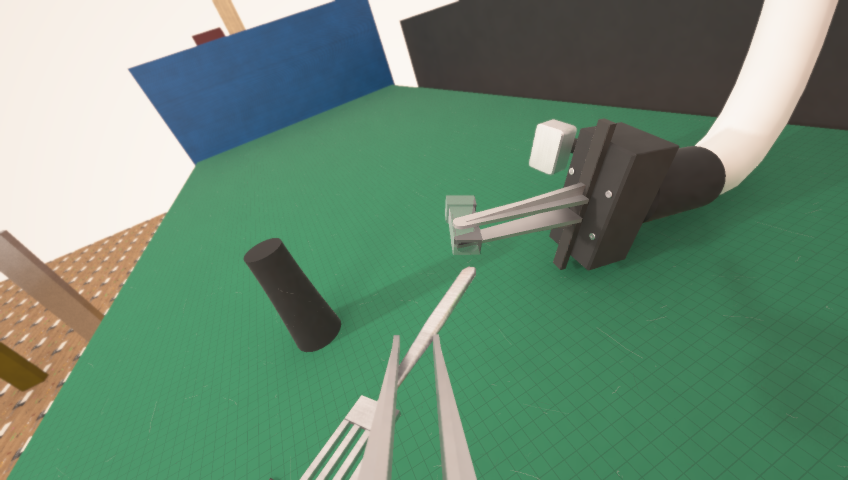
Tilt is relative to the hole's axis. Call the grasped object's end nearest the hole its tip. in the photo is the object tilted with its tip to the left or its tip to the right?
right
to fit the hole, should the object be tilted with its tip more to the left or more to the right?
left
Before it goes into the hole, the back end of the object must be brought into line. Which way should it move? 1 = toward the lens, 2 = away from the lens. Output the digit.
2
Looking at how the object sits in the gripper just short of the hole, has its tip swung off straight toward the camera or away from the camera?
Its tip has swung 8° away from the camera.
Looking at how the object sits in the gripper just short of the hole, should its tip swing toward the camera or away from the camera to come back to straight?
Its tip should swing 8° toward the camera.
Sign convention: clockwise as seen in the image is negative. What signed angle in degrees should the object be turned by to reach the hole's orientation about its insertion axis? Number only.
-18
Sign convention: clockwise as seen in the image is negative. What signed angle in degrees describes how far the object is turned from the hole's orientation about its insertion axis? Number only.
18
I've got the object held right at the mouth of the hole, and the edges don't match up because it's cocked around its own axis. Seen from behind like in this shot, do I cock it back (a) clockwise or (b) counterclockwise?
a
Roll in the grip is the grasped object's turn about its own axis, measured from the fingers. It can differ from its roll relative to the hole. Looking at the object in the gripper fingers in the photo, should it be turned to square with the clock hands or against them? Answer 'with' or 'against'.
with
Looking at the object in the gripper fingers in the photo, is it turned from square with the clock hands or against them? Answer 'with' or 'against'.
against
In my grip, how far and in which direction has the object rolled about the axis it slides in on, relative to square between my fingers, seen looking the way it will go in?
17° counterclockwise
